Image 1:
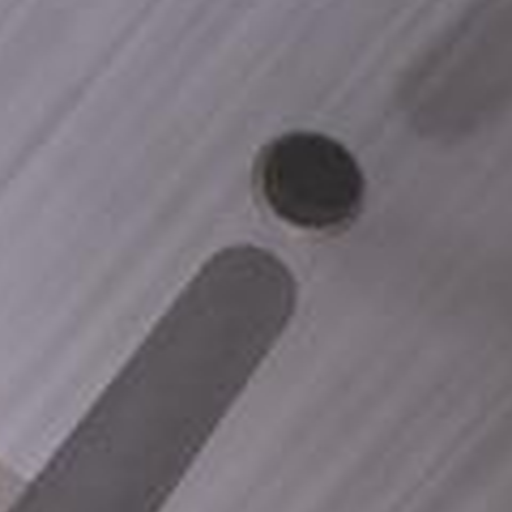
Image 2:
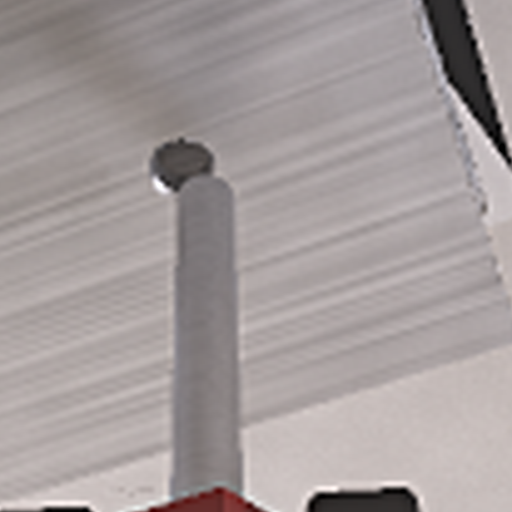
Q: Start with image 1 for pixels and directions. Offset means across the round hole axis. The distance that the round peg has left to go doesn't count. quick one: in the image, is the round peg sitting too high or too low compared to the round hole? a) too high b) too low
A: b
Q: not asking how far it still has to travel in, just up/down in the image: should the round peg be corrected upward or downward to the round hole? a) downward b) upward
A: b
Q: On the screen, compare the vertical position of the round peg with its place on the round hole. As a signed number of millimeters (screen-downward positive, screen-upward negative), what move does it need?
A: -3.5 mm
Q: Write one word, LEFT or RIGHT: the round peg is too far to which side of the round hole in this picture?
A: LEFT
